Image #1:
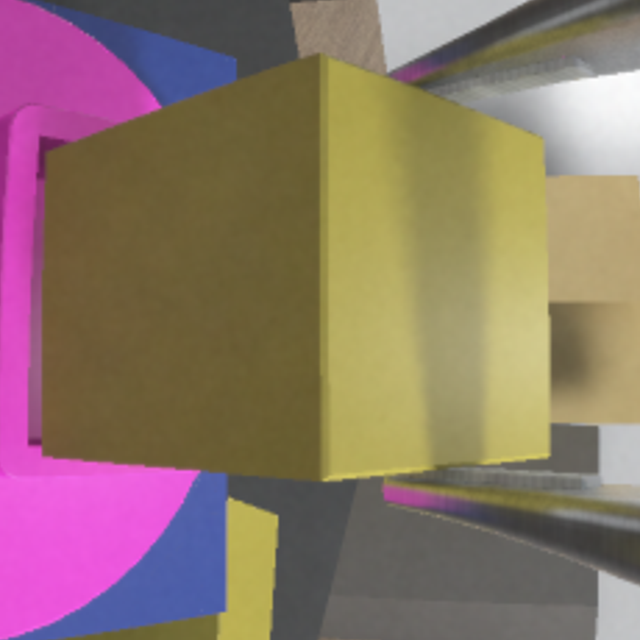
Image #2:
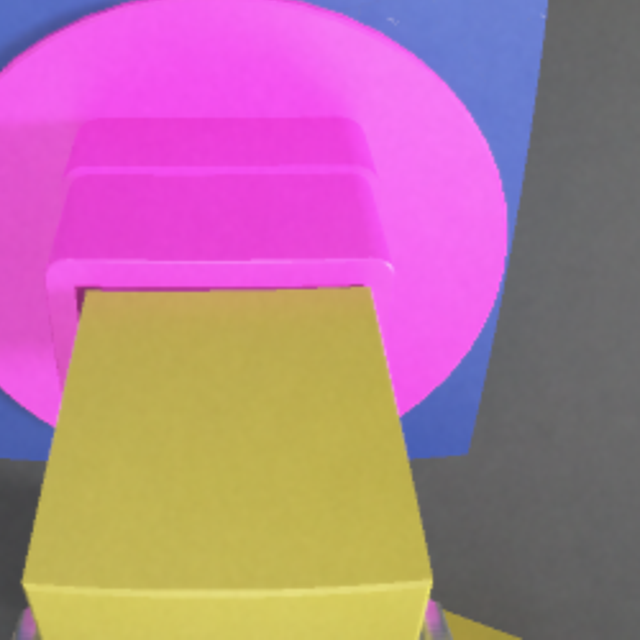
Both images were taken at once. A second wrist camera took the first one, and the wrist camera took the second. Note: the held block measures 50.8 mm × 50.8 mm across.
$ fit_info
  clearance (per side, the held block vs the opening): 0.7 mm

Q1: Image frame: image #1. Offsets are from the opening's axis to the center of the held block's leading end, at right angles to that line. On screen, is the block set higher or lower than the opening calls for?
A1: lower

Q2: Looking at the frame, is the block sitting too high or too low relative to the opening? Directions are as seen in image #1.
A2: Too low

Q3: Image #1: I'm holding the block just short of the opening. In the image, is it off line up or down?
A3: down
